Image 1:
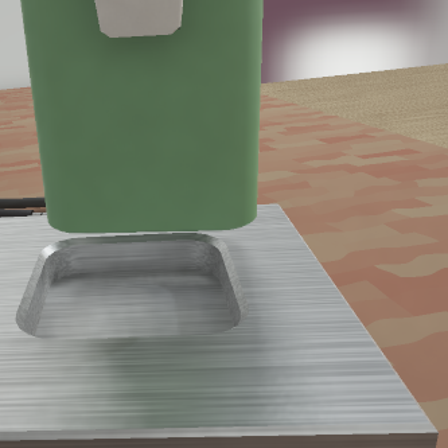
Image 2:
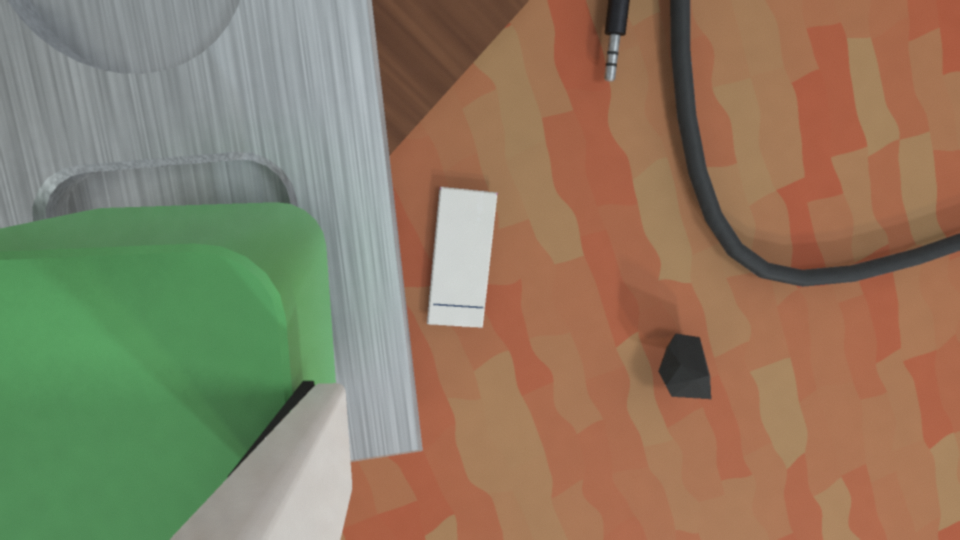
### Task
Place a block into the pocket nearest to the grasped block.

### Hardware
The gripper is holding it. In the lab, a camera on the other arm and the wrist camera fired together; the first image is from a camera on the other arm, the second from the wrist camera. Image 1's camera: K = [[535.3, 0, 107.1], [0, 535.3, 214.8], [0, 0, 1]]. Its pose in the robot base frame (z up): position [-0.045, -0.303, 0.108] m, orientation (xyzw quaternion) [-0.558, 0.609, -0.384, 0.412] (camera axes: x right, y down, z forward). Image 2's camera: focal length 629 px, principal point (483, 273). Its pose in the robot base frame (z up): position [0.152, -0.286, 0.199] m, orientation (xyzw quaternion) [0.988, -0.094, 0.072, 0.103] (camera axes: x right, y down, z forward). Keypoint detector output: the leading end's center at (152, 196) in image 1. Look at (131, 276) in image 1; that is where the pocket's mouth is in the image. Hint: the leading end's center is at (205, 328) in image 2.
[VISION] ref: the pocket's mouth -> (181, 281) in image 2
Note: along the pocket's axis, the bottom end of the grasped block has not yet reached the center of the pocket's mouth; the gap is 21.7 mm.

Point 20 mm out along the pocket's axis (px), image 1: (127, 214)
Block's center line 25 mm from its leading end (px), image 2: (169, 365)
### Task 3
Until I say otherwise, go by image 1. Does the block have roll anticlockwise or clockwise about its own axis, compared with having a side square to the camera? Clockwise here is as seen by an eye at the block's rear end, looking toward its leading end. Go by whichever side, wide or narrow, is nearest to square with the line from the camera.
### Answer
Clockwise
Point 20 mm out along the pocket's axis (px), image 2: (154, 299)
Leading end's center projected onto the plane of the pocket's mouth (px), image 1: (155, 260)
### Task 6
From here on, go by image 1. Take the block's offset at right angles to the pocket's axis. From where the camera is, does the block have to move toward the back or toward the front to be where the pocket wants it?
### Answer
front
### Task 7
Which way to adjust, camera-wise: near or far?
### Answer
Near.
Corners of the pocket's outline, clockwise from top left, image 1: (49, 241), (216, 233), (248, 328), (14, 336)
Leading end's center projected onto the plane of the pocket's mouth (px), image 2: (227, 305)
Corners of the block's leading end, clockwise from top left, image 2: (56, 213), (319, 204), (335, 429), (92, 450)
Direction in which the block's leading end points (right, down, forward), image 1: [0.07, 0.93, 0.37]
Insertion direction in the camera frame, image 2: [-0.16, -0.19, 0.97]
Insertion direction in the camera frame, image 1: [0.07, 0.93, 0.36]
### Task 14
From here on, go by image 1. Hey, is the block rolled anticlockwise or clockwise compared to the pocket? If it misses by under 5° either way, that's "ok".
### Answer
ok
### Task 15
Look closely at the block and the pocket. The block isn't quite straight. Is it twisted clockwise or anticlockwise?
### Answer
clockwise
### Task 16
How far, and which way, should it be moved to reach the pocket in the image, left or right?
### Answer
8 mm left
